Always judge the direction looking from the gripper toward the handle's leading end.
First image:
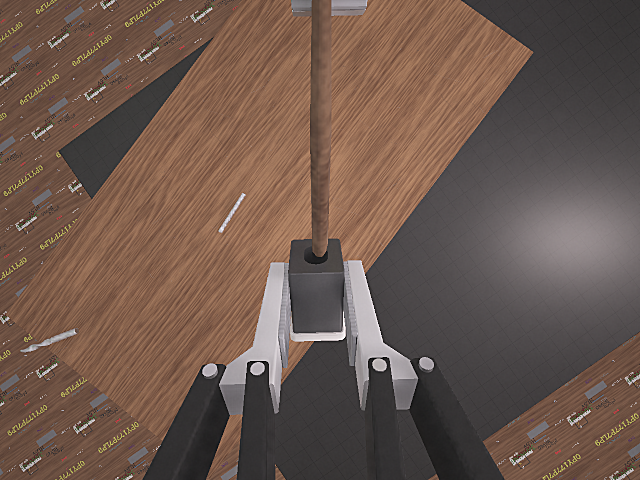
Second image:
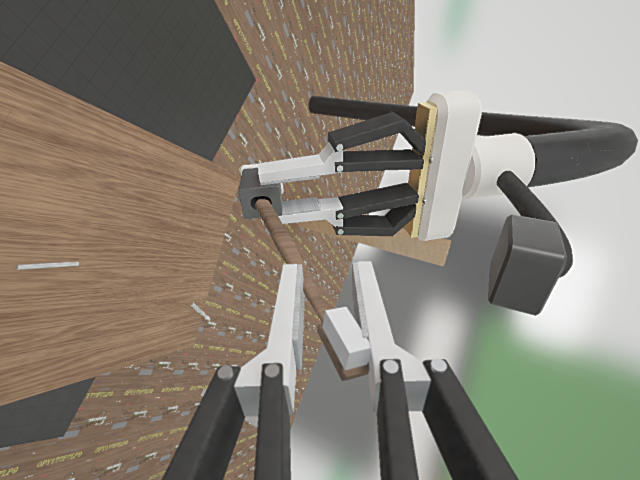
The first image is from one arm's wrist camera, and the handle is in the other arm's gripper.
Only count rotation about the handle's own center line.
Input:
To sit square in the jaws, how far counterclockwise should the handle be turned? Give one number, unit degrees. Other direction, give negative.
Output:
+11
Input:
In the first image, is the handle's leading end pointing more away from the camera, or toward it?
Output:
Away
